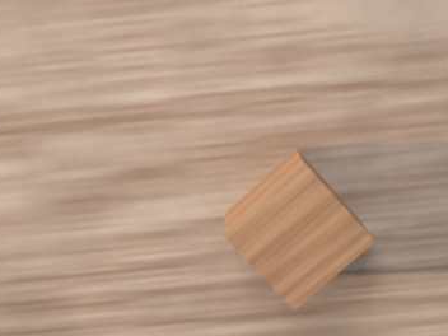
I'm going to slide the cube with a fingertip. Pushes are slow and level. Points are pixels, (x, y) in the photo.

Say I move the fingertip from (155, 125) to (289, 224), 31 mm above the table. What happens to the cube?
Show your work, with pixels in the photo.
In the photo, it goes mostly right.
The center of mass is at (295, 224). Projected to the push's height, it's at (296, 230).
The push's line passes through the center of mass.
Pushing right, through the center of mass, slides it with almost no turn.
Answer: It slides along with almost no turn.
